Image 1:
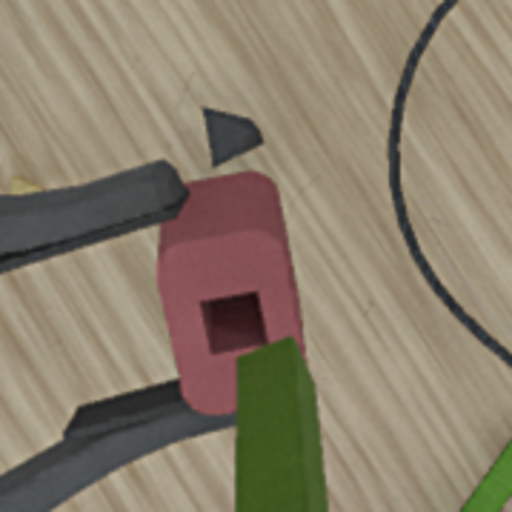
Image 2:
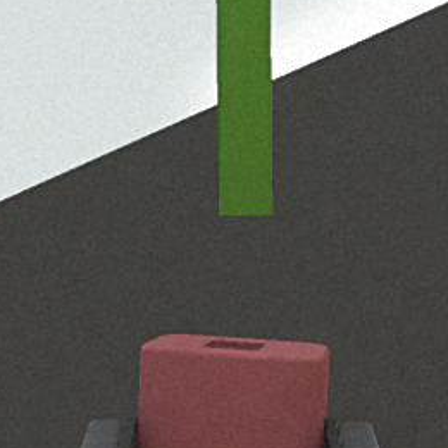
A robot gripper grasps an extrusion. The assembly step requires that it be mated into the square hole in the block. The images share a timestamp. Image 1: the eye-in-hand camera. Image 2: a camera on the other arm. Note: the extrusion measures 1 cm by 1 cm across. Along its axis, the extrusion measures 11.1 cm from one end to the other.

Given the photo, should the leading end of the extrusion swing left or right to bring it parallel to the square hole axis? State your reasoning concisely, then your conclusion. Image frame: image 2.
Leading end at (244, 215)
30 mm back along its center line: (243, 54)
If it were straight, that would be at (252, 54)
The difference has a component of 8.9 px left
At about 5.36 px/mm, that's 8.9 / 5.36 = 1.7 mm
Its back end leans asin(1.7 / 30) = 3° that way, so its leading end points right
So: Left
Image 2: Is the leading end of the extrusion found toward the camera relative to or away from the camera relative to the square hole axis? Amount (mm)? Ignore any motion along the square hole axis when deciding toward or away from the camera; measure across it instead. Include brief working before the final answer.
Image 2: leading end at (244, 215), square hole at (235, 345)
Image 1: leading end at (276, 372), square hole at (234, 323)
Let g be the gap along the axis, d the offset away from image 2's camera, and s the offset to the right in image 2
s ≈ 0.7 mm
In image 2 it looks 24.5 mm out along the axis: 0.99 g + 0.14 d = 24.5
In image 1 it looks 6.5 mm across the axis (right is positive): 0.94 d + 0.34 s = 6.5
Solving: g = 23.8 mm, d = 6.7 mm
So: Away, 6.7 mm
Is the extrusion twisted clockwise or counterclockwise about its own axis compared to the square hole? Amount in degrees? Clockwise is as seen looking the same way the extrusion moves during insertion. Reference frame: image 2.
Counterclockwise, 12°
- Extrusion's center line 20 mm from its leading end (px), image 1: (278, 423)
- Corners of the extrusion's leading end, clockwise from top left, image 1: (234, 357), (293, 333), (317, 388), (259, 410)
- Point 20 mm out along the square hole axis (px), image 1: (235, 372)
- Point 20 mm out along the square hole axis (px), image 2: (240, 236)
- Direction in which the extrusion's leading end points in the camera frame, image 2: [0.01, 1.00, 0.06]
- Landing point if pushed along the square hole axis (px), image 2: (239, 340)
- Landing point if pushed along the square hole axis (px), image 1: (271, 313)
